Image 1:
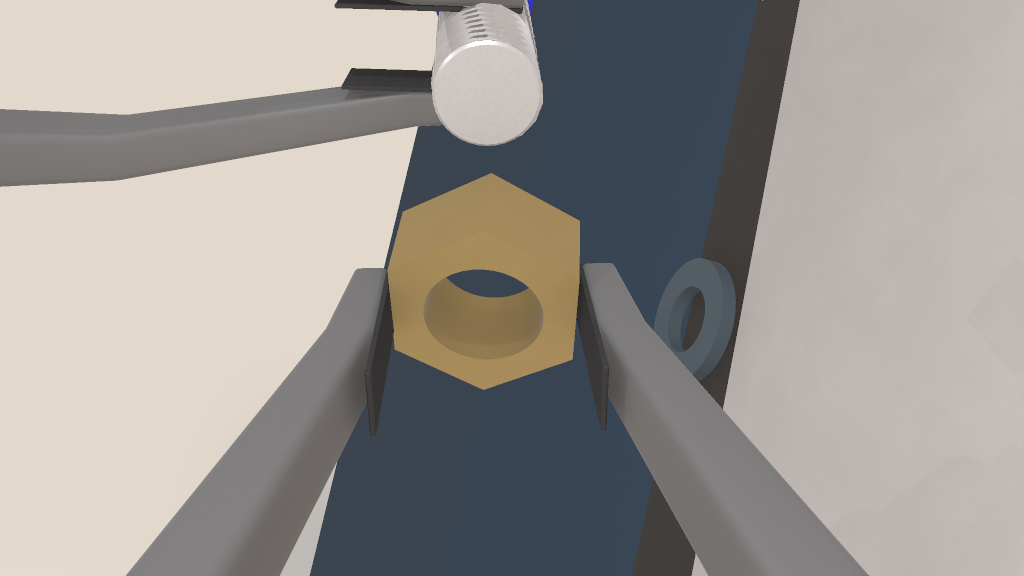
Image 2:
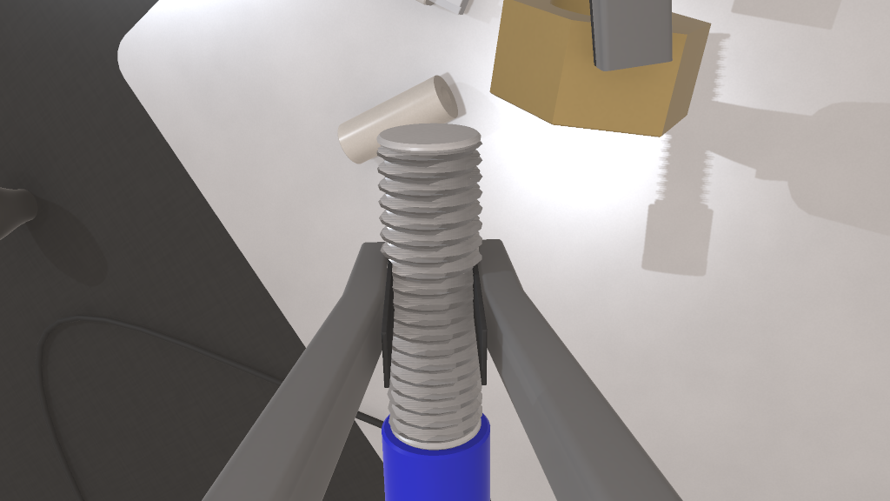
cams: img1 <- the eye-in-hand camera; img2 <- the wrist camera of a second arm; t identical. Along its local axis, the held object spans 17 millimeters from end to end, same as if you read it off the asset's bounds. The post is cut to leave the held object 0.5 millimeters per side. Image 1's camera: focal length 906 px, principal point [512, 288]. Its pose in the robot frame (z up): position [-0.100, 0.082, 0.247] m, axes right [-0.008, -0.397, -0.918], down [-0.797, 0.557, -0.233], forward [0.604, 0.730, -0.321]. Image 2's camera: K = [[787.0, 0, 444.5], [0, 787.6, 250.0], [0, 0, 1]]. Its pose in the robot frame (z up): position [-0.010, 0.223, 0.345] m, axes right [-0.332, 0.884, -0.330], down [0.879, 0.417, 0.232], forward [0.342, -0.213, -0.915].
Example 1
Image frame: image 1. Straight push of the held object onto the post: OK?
No. Swing the held object's tail end 6 degrees to the right and 8 degrees toward the viewer, pivoting on its leading end. Shift the held object 30 mm toward the viewer. Then push it straight on.
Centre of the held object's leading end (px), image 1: [491, 255]
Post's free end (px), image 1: [487, 96]
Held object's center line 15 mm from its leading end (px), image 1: [484, 308]
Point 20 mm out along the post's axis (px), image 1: [489, 142]
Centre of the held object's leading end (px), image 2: [589, 105]
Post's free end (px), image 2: [428, 133]
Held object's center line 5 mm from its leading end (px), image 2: [594, 78]
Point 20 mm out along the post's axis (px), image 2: [426, 20]
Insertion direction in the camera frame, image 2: [0.02, 0.94, 0.35]
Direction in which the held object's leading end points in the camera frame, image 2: [-0.12, 0.89, 0.43]
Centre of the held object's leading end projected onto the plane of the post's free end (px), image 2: [587, 128]
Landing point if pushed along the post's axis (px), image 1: [490, 243]
